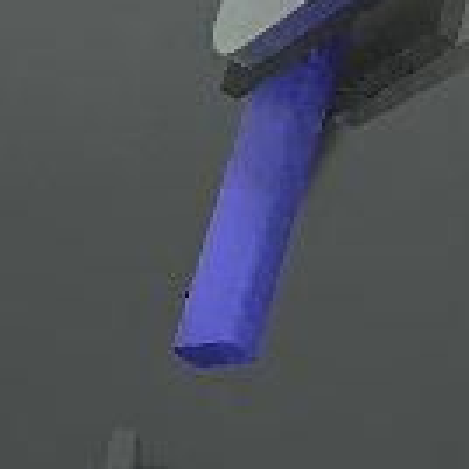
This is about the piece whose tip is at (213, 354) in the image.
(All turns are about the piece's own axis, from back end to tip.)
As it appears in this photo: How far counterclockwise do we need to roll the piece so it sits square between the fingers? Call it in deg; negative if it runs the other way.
+18
